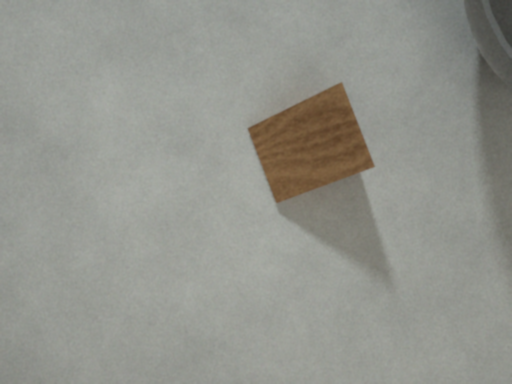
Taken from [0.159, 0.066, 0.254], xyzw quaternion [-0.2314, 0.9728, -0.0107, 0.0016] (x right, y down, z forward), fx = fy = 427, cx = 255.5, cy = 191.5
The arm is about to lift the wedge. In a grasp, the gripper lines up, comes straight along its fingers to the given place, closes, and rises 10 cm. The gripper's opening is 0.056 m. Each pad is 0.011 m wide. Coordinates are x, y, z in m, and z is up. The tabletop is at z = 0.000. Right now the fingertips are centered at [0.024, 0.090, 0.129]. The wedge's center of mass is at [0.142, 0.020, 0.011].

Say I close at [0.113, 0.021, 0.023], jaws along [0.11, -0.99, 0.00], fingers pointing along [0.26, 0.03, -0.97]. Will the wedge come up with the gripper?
No
